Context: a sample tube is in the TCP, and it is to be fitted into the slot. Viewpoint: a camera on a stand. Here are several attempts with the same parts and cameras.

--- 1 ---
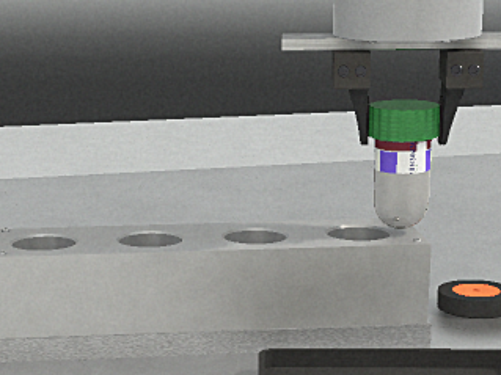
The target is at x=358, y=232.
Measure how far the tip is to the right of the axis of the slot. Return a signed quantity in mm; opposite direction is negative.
20.5
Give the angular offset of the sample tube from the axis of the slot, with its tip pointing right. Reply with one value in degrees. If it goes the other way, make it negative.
0.6
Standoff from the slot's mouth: 2.5 mm

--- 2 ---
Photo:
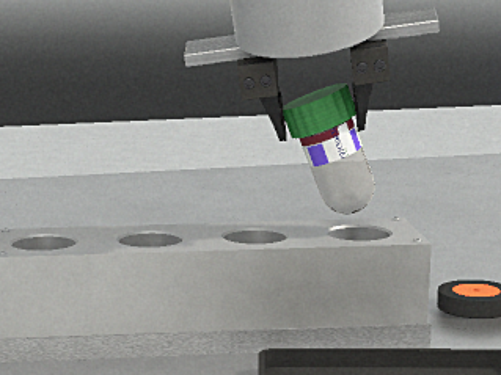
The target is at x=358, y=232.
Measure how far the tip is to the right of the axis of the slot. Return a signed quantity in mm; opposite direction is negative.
-1.7
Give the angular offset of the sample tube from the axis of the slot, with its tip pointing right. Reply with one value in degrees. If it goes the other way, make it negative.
21.3
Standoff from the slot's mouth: 10.5 mm

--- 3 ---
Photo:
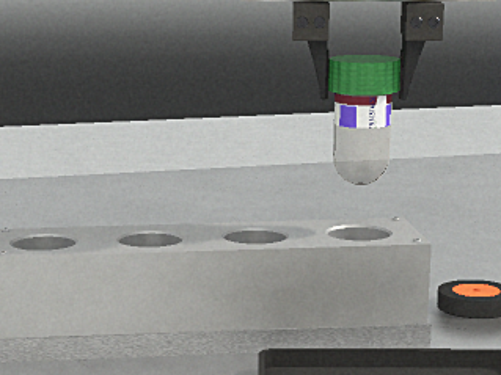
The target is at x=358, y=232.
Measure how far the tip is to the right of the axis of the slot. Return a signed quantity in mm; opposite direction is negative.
0.0
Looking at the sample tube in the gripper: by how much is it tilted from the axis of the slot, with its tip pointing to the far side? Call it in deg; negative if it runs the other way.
0.0
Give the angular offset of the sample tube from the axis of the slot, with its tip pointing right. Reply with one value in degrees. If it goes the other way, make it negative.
0.0
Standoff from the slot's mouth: 24.6 mm

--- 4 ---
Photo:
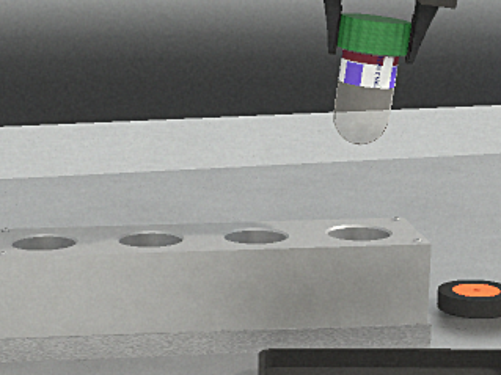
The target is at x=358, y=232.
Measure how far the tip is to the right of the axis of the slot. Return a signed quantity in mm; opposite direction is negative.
-2.2
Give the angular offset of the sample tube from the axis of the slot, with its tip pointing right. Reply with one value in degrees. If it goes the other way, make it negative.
-6.8
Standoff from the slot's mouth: 43.1 mm

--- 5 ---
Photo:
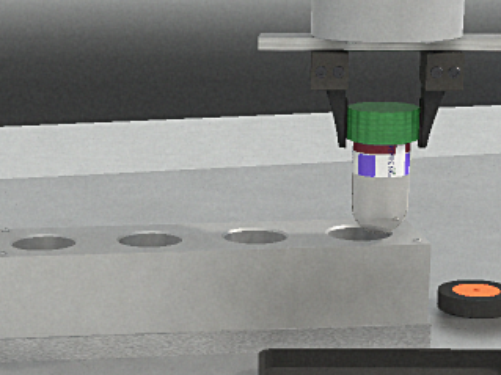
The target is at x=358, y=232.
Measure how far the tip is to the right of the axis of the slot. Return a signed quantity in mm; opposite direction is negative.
9.8
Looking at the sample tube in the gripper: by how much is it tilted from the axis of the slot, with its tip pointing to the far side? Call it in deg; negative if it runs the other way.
0.0
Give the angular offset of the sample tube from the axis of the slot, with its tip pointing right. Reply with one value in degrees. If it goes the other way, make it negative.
0.0
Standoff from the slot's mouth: 3.8 mm
